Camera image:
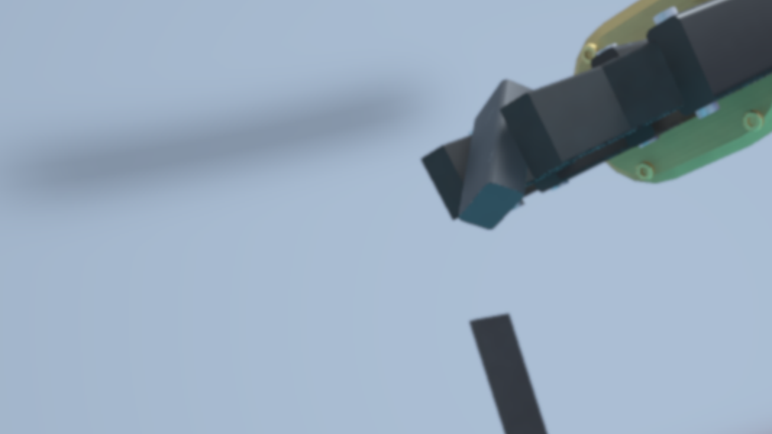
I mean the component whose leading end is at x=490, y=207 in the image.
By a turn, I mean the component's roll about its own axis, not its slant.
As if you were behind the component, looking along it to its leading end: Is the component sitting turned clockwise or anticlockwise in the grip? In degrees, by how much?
17° clockwise
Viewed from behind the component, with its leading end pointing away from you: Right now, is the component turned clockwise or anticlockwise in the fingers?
Clockwise
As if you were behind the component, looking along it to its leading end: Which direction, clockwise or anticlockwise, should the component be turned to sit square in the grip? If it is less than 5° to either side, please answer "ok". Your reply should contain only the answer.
Anticlockwise
